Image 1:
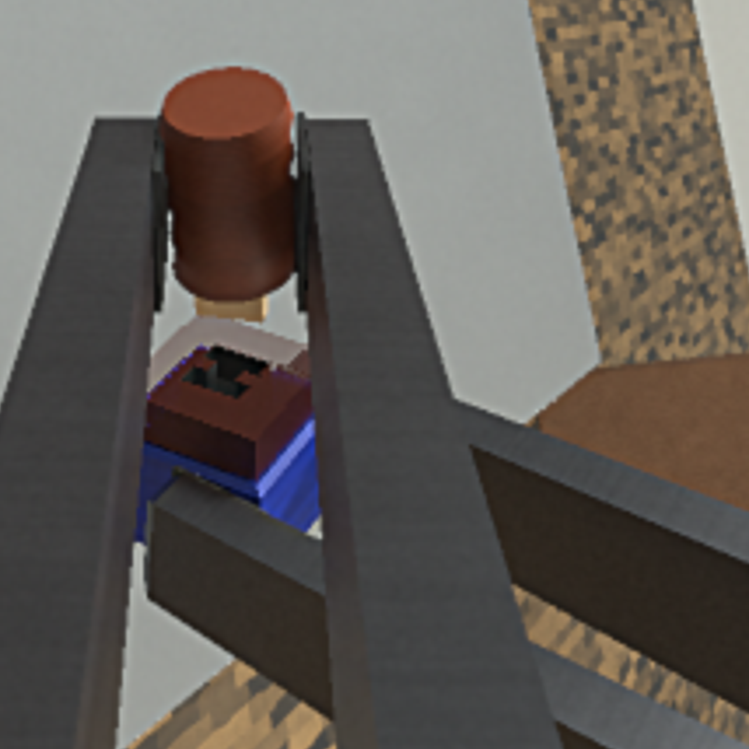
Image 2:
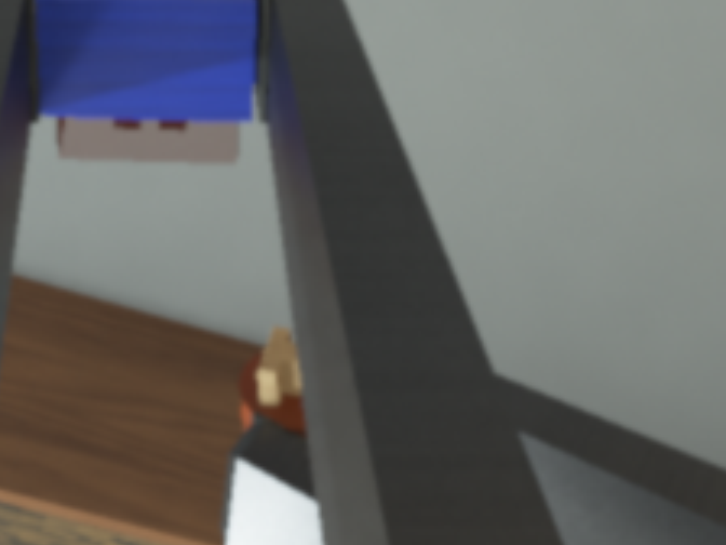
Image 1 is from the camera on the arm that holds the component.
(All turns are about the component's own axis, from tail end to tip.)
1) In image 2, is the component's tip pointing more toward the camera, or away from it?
Toward

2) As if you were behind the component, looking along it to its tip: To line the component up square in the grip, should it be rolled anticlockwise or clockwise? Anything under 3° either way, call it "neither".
Anticlockwise

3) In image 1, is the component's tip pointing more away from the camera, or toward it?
Away

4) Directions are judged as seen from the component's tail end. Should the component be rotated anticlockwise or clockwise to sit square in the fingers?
Anticlockwise

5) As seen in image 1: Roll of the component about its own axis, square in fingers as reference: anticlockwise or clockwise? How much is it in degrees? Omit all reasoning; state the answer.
14° clockwise

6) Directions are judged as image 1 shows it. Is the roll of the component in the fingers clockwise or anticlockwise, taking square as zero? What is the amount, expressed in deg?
14° clockwise
